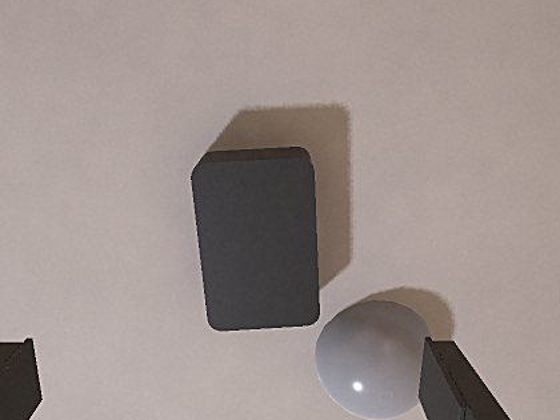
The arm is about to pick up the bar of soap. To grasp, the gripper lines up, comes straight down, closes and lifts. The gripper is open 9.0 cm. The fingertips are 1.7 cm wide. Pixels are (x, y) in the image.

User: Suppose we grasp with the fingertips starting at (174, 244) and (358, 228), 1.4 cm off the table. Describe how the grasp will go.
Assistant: It's held firmly, and lifts cleanly.
